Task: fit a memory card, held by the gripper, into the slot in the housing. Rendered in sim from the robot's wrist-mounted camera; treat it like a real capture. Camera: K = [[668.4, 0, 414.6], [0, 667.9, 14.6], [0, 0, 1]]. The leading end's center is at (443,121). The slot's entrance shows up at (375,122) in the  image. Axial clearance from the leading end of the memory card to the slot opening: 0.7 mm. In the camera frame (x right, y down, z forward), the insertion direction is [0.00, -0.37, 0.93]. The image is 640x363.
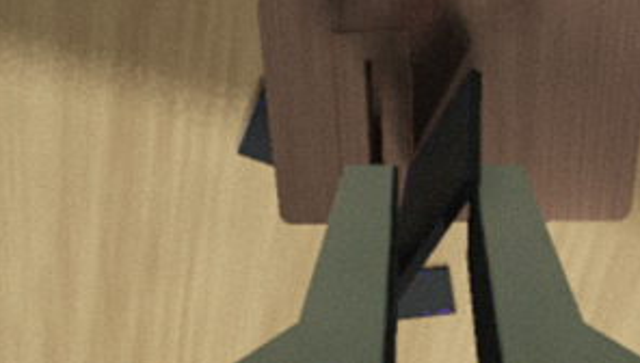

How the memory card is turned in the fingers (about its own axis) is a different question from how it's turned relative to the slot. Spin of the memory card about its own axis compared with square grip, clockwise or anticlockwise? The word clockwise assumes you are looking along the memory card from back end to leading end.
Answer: Clockwise

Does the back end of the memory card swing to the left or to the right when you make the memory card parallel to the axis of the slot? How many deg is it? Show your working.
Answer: Leading end at (443,121)
30 mm back along its center line: (430,235)
If it were straight, that would be at (451,236)
The difference has a component of 21.3 px to the left
At about 7.39 px/mm, that's 21.3 / 7.39 = 2.9 mm
Its back end leans asin(2.9 / 30) = 6° that way, so its leading end points to the right
So: Right, 6°

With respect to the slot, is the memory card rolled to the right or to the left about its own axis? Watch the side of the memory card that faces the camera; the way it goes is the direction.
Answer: Right

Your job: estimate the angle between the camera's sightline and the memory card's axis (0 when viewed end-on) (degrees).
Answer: 31°

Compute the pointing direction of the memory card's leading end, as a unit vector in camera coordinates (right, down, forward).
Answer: [0.10, -0.36, 0.93]

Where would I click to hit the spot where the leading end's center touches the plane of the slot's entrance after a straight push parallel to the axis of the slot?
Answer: (443,119)
